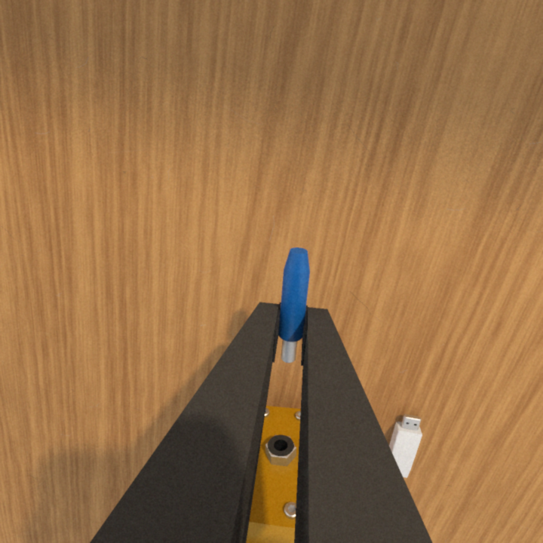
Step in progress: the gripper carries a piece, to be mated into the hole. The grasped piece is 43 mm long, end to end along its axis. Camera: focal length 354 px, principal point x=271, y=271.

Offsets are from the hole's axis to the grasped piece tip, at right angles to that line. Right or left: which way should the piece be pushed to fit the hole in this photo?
It should be pushed to the left.
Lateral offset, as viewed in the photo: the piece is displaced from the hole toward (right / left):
Right
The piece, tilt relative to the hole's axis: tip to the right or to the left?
Left
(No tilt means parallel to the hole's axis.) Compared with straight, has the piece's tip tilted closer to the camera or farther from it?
Farther from the camera.
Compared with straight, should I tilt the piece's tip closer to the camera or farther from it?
Closer to the camera.
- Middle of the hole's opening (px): x=280, y=445
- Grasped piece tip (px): x=288, y=359
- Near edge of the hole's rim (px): x=280, y=451
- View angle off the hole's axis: 43°
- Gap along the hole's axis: 42.6 mm
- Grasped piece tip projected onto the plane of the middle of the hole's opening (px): x=288, y=447
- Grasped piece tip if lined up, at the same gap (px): x=279, y=357
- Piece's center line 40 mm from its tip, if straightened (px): x=287, y=256
